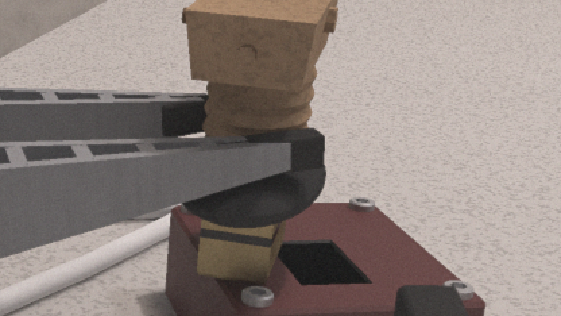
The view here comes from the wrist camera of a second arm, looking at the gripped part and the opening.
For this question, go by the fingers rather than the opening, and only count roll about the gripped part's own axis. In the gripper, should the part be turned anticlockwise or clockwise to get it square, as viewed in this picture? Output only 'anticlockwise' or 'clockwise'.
anticlockwise
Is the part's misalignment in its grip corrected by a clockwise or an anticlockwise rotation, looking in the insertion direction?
Anticlockwise
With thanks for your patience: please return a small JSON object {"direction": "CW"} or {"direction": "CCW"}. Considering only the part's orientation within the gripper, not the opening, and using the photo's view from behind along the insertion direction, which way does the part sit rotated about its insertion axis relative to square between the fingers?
{"direction": "CW"}
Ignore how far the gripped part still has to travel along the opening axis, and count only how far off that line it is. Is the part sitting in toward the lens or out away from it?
in
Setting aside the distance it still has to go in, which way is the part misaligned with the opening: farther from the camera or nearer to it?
Nearer
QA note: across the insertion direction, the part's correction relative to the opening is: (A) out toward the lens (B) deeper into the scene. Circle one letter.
B
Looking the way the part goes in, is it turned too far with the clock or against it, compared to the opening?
With it
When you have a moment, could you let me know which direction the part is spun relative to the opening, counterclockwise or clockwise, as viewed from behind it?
Clockwise
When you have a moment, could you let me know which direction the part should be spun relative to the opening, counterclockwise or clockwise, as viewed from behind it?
Counterclockwise
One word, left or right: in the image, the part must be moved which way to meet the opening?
right
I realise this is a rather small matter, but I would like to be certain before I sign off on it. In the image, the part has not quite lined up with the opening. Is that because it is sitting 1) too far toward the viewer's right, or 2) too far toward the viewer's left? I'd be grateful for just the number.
2
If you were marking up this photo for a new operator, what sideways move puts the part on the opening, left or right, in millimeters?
Right, 17.5 mm
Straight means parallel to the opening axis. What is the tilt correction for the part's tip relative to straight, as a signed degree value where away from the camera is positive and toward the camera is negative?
-2°
